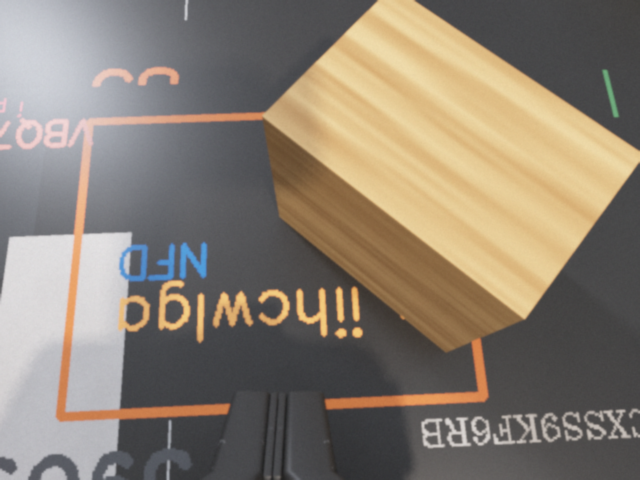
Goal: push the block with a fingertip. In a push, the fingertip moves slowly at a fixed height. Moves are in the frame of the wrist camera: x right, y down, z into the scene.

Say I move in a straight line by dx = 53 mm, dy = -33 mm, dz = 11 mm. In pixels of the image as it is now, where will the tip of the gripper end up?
(520, 264)

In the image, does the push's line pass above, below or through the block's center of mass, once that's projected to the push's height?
Below it

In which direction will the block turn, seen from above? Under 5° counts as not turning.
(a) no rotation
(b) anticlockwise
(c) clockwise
b
